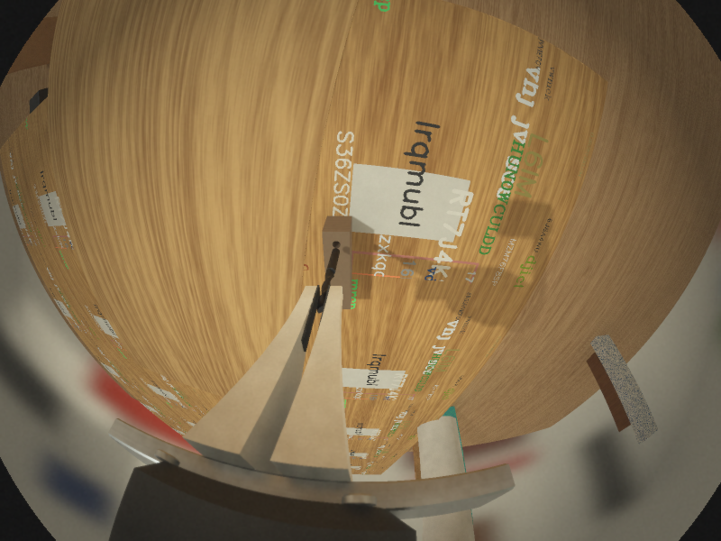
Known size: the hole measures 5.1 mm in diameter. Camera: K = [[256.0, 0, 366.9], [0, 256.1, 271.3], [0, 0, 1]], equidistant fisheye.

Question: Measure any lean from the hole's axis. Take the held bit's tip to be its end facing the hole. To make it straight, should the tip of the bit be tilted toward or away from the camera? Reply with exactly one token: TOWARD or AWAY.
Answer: TOWARD
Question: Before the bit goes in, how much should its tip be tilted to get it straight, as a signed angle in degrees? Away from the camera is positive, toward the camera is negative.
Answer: -8°
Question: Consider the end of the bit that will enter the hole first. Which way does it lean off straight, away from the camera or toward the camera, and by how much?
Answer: Away from the camera, 8°
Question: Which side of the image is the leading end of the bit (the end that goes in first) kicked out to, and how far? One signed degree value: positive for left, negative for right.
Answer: -2°
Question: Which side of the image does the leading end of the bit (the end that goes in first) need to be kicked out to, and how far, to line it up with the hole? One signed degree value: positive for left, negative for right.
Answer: 2°
